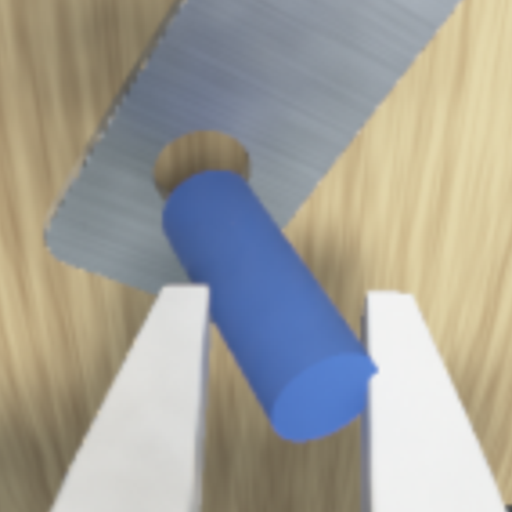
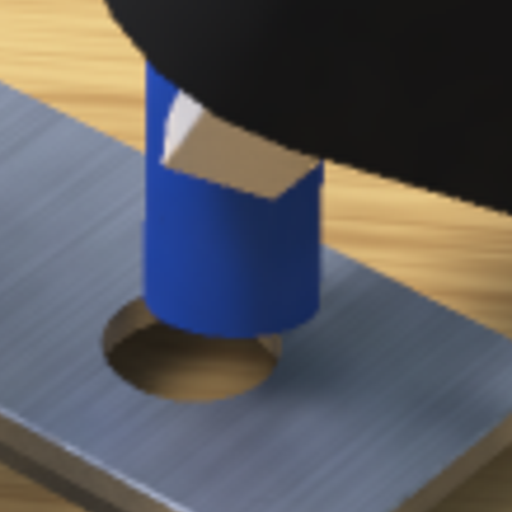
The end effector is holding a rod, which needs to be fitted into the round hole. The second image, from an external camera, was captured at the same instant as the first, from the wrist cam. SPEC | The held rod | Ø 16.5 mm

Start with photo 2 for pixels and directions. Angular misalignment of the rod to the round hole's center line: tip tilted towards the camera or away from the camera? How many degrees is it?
13.3° towards
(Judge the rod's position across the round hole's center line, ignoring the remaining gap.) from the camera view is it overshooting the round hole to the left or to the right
to the right
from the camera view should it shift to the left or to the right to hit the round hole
to the left
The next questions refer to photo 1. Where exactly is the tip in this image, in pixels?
(207, 211)
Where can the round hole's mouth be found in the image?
(202, 172)
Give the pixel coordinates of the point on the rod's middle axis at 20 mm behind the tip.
(254, 285)
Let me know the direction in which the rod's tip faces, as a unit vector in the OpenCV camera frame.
[-0.42, -0.61, 0.67]
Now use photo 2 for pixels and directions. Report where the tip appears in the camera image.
(231, 298)
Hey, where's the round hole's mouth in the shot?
(191, 343)
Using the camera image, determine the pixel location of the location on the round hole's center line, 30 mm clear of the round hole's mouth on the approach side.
(190, 94)
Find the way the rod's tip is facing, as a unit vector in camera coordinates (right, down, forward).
[0.05, 0.94, 0.34]
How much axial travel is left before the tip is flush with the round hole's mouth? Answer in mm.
6.0 mm
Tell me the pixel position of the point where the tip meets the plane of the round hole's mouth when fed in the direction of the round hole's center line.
(231, 347)
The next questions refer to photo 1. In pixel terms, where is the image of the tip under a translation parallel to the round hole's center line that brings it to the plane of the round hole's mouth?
(203, 190)
